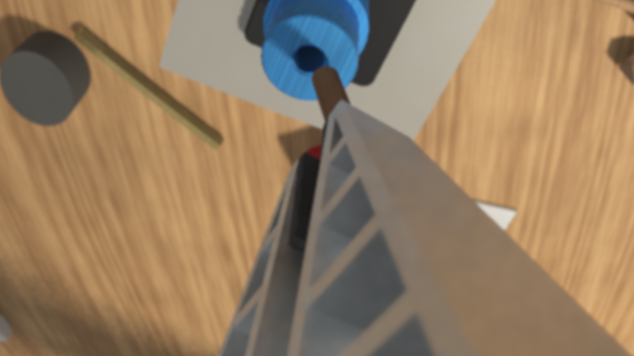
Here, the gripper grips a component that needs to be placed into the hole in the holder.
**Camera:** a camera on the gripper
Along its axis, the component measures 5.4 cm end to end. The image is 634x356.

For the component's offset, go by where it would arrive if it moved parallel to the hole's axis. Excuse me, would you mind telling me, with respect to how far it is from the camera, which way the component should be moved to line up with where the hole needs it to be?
Nearer the camera
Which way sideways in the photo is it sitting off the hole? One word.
right
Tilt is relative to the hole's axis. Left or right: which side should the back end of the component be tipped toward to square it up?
Left
